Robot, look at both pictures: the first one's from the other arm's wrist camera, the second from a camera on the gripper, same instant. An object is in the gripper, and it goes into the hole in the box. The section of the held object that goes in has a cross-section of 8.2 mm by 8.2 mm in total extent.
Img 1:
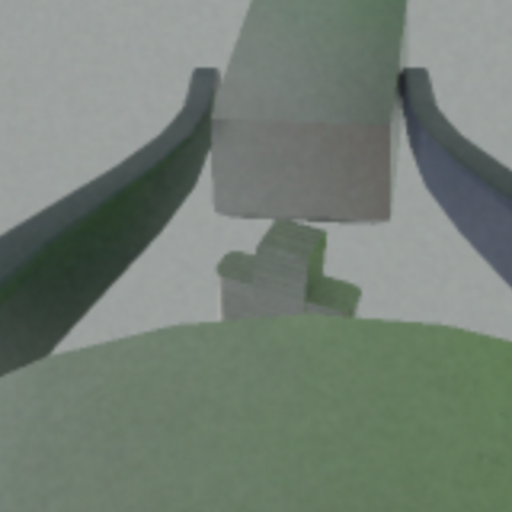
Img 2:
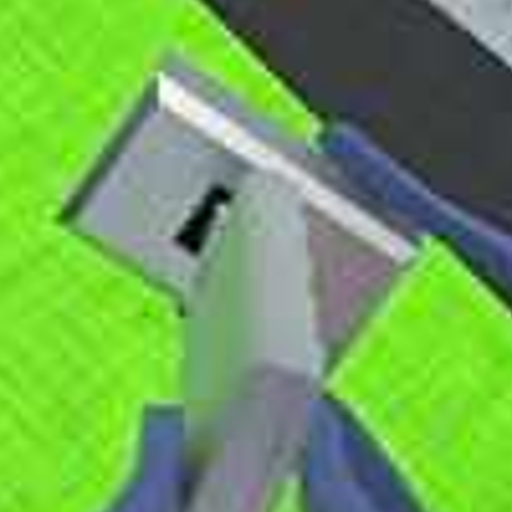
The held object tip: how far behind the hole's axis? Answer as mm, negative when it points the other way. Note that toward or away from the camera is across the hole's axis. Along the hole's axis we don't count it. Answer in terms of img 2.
-3.7
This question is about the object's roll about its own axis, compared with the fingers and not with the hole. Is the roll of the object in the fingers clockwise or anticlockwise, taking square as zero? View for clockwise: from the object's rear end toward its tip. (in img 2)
Clockwise
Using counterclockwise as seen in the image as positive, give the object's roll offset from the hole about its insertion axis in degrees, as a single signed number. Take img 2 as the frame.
13
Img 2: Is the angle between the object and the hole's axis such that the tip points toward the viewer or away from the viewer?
Away
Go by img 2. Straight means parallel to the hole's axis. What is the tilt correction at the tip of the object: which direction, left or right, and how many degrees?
Right, 2°
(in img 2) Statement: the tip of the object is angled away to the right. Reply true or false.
false
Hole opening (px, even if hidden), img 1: (318, 144)
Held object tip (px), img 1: (292, 237)
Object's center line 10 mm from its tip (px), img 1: (287, 292)
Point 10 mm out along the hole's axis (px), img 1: (320, 204)
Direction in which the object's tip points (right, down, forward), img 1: [0.08, -0.90, -0.43]
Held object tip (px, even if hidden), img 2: (240, 248)
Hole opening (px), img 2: (225, 232)
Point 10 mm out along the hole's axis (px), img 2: (220, 259)
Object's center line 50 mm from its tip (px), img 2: (241, 373)
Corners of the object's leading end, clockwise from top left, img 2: (220, 204), (285, 229), (260, 291), (196, 267)
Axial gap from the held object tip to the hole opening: 15.9 mm
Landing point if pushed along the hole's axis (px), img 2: (247, 206)
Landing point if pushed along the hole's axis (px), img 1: (289, 144)
